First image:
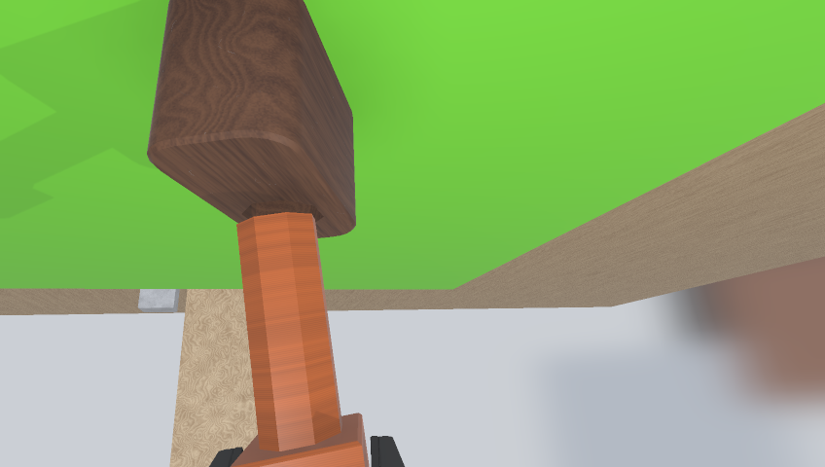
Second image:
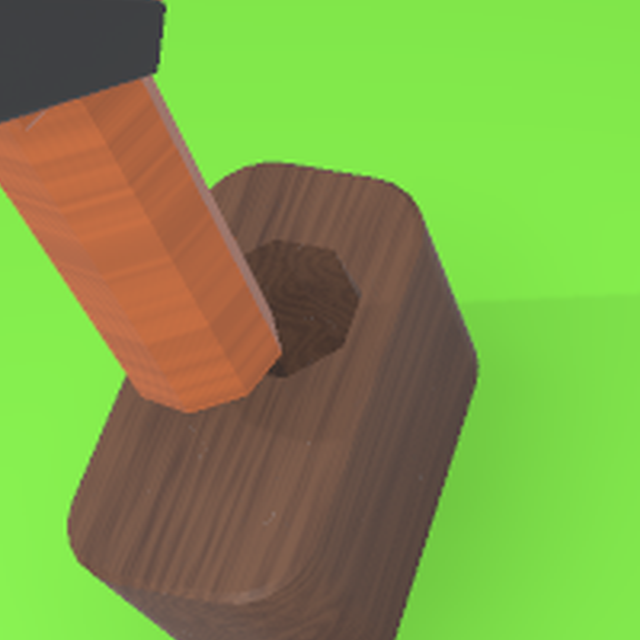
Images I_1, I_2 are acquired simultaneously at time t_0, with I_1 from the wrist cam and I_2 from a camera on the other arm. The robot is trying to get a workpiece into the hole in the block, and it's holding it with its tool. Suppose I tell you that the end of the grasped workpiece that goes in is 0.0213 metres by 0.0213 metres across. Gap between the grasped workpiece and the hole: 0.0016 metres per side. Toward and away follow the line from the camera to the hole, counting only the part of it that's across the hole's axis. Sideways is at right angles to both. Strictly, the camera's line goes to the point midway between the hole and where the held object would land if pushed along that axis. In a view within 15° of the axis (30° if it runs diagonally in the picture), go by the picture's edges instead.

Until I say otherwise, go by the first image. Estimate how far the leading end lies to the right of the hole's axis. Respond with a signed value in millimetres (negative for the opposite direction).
-2

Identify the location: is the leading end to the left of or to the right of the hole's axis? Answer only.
left
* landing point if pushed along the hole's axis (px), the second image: x=225, y=378
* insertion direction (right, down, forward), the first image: [-0.07, -0.94, 0.33]
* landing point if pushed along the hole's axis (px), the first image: x=278, y=197
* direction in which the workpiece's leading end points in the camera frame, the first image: [-0.17, -0.97, 0.17]
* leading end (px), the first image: x=277, y=222

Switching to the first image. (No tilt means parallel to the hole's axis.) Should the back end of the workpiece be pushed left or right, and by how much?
Left, 8°

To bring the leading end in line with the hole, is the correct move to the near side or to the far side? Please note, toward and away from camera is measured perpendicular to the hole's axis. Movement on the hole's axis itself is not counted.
far side

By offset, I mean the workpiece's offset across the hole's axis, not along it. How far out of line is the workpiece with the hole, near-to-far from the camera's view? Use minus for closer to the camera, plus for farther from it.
-15 mm
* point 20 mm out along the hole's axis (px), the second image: x=235, y=236
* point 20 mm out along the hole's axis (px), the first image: x=281, y=273
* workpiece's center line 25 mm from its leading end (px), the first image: x=287, y=306
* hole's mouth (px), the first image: x=283, y=215
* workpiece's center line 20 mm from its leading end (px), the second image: x=153, y=261
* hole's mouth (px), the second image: x=279, y=307

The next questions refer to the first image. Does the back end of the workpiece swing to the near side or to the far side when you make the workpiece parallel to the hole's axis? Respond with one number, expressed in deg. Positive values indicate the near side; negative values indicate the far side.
8

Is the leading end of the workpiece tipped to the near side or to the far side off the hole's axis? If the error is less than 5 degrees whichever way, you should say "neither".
near side
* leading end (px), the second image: x=207, y=353

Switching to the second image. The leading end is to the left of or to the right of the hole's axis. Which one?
left

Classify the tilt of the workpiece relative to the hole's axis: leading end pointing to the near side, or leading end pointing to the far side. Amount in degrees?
10 degrees to the near side

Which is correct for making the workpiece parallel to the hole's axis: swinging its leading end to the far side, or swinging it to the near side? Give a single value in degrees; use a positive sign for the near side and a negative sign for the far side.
-10
